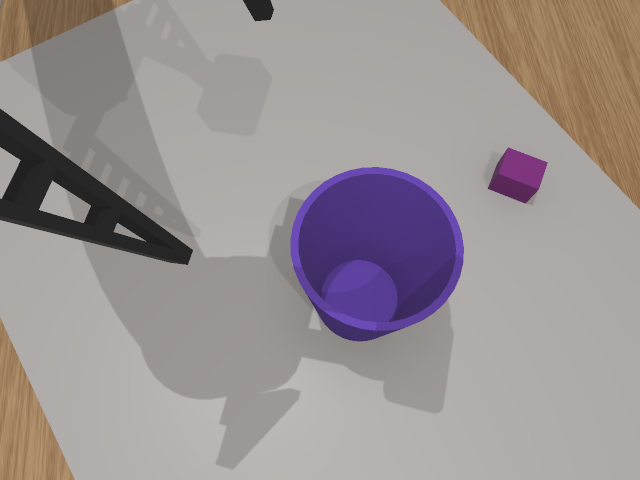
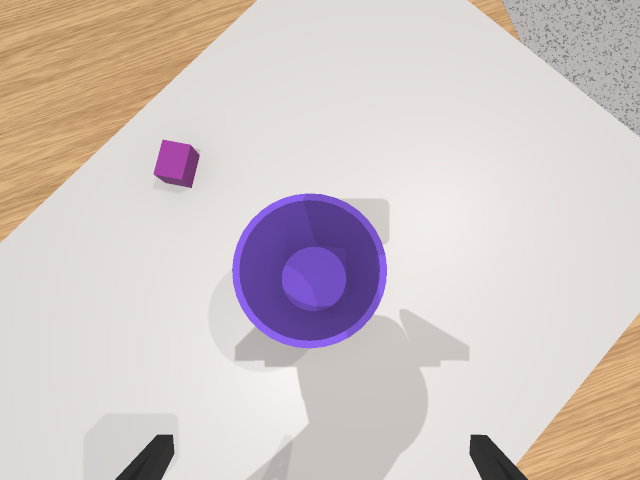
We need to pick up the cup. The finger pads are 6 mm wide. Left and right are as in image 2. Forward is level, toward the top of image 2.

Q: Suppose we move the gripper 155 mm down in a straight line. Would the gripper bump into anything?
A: No
